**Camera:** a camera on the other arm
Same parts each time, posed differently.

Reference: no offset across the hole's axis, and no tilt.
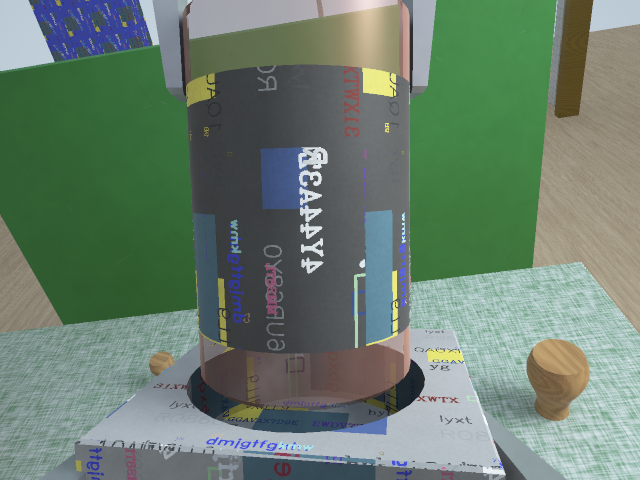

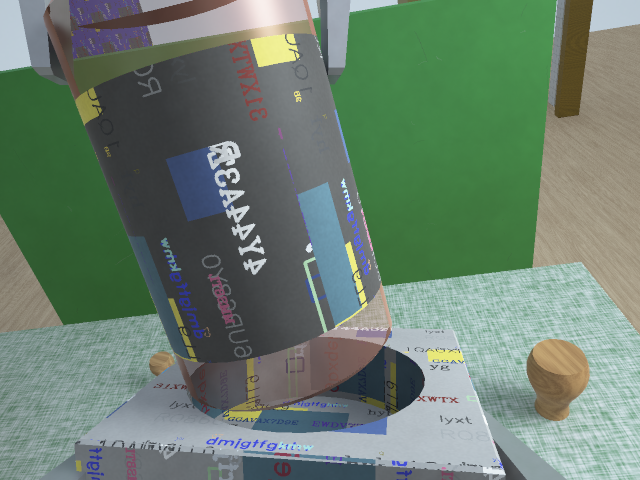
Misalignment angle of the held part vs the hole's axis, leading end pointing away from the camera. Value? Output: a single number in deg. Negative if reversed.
+7

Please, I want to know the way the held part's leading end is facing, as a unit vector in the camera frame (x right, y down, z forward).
[0.27, 0.93, 0.24]

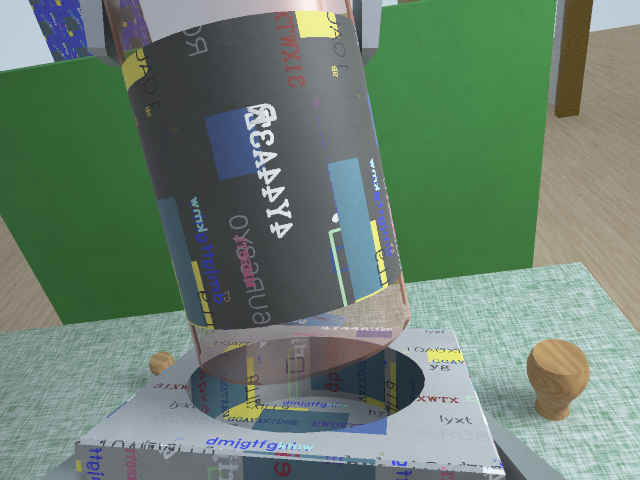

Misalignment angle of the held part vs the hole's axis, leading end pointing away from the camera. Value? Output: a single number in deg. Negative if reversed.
+2

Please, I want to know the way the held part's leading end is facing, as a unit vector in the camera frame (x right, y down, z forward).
[0.21, 0.97, 0.15]

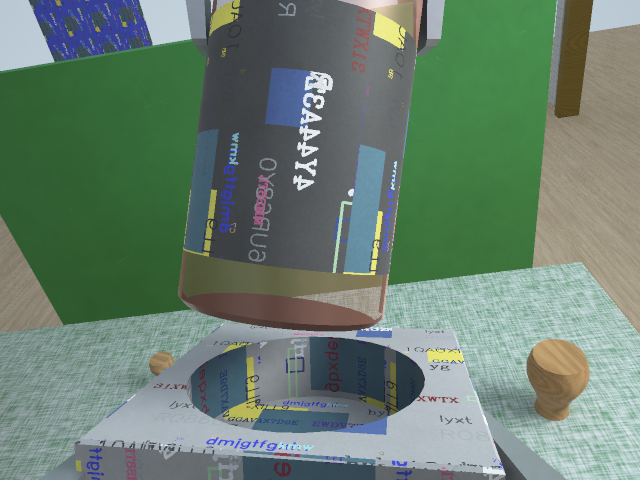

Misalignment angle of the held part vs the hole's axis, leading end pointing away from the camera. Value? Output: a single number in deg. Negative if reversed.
-5

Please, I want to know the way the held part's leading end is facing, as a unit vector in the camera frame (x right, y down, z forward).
[-0.12, 0.99, 0.01]

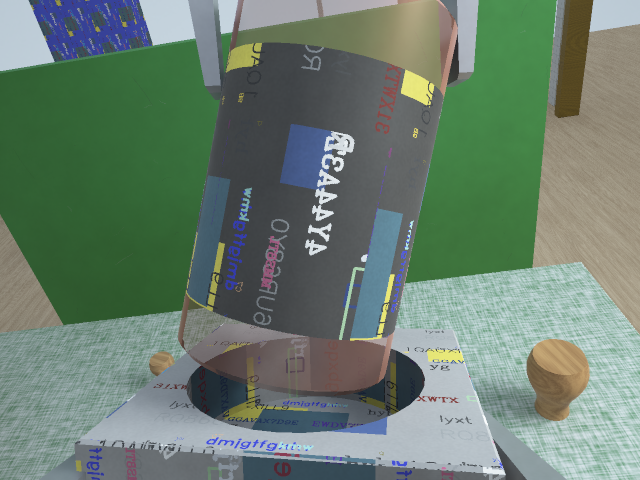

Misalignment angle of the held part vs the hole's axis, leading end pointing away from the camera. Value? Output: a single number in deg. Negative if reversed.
-2

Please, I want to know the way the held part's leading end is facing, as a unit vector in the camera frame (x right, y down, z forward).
[-0.19, 0.98, 0.07]
